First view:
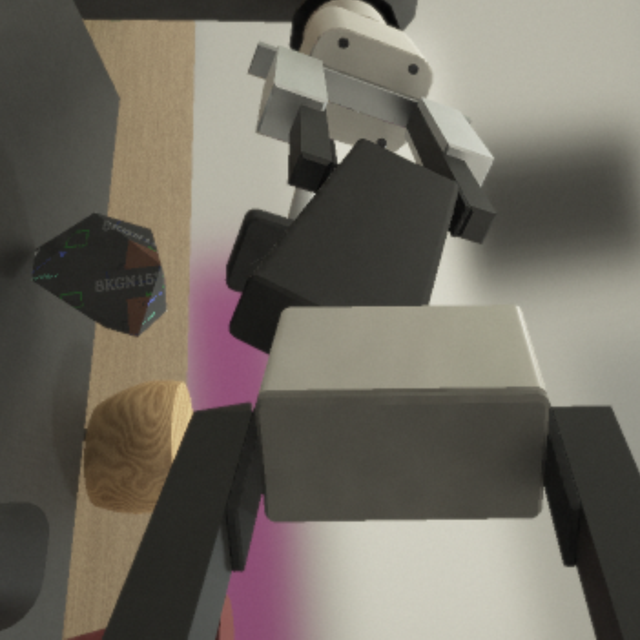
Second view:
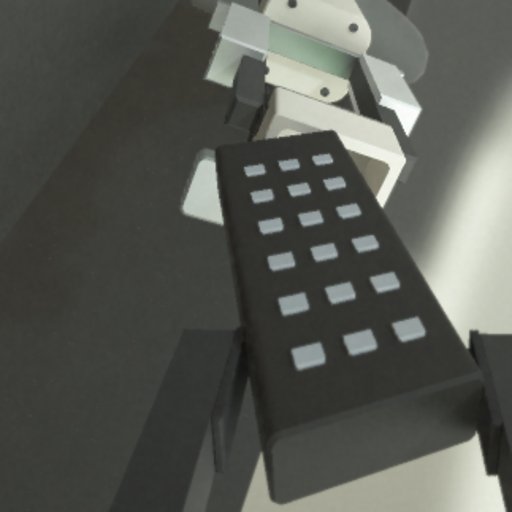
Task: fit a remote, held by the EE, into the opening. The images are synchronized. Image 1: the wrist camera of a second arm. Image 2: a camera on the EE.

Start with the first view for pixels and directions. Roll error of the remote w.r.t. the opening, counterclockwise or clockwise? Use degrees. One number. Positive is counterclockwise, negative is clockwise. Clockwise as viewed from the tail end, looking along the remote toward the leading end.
24

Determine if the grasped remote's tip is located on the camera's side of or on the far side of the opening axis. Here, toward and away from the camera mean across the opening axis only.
Far side

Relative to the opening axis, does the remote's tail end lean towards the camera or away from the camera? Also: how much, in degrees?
Away, 1°

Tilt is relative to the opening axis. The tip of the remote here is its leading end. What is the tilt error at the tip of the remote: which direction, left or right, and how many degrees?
Left, 11°

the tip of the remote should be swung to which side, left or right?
right

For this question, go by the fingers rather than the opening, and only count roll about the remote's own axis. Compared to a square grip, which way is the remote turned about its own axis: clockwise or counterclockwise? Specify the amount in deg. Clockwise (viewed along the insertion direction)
0°
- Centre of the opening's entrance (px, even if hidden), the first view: (401, 360)
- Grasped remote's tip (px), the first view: (318, 346)
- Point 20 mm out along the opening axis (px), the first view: (401, 299)
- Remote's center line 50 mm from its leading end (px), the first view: (374, 233)
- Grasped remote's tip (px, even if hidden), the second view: (278, 160)
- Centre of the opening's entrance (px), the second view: (327, 169)
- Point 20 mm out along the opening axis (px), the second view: (333, 204)
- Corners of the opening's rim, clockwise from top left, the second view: (281, 126), (392, 164), (370, 208), (261, 174)
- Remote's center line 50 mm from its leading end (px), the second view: (320, 274)
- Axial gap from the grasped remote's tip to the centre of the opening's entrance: 4 mm
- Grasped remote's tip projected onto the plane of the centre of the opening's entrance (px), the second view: (278, 153)
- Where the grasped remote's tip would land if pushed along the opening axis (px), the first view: (315, 360)
